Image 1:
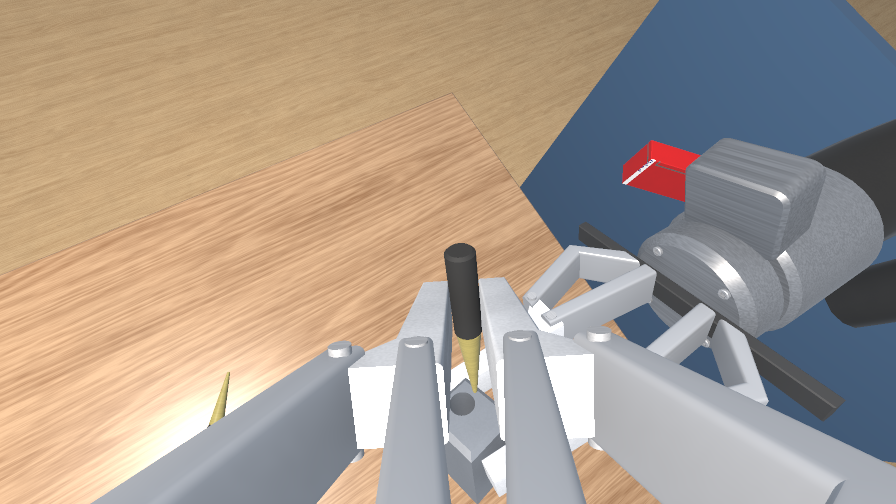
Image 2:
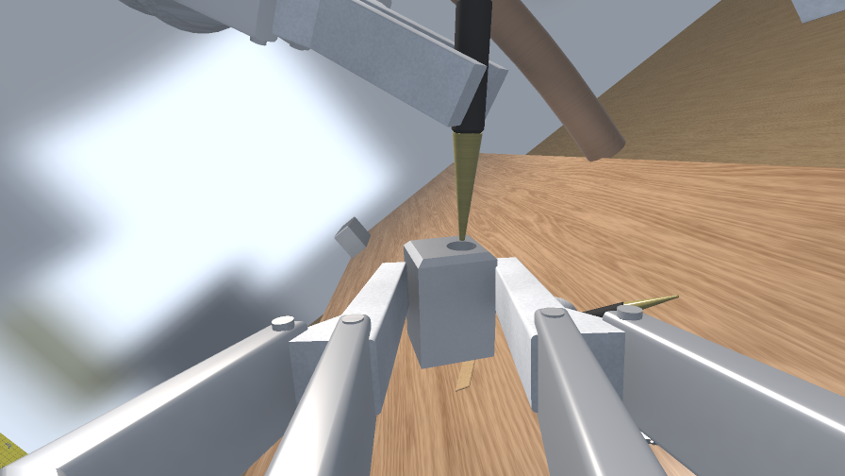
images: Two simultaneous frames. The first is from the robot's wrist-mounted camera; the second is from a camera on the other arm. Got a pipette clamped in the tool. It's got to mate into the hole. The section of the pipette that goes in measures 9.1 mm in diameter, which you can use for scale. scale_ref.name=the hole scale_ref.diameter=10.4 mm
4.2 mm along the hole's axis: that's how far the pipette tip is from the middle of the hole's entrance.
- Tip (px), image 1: (475, 390)
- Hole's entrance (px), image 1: (462, 403)
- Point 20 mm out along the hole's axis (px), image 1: (457, 373)
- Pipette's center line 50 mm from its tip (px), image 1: (464, 297)
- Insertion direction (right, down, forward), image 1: [0.10, 0.79, 0.61]
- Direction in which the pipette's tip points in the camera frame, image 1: [0.11, 0.82, 0.57]
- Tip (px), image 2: (461, 239)
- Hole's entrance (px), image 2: (461, 245)
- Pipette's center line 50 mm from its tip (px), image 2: (470, 74)
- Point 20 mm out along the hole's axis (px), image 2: (461, 188)
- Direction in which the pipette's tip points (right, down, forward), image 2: [-0.02, 0.95, 0.32]
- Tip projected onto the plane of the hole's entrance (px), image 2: (461, 251)
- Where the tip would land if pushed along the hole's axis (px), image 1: (475, 396)

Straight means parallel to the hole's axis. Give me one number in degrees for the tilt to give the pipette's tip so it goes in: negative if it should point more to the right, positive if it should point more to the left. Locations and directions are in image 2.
-2°

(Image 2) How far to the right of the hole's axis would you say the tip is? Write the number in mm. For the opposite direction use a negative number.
0.2

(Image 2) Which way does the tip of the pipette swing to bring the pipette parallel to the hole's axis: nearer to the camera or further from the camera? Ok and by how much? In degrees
Nearer, 1°

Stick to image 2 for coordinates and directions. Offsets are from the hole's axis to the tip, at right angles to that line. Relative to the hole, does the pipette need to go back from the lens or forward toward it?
Back from the lens, 6.2 mm.

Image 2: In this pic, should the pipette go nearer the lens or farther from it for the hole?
Farther

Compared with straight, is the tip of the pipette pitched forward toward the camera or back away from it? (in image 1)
The tip is pitched forward toward the camera.

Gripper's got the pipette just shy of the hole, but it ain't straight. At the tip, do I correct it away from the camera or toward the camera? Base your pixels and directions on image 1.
Away

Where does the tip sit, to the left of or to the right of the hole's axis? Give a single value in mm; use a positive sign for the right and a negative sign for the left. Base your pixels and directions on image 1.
5.8

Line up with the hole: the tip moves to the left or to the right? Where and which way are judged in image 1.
Left
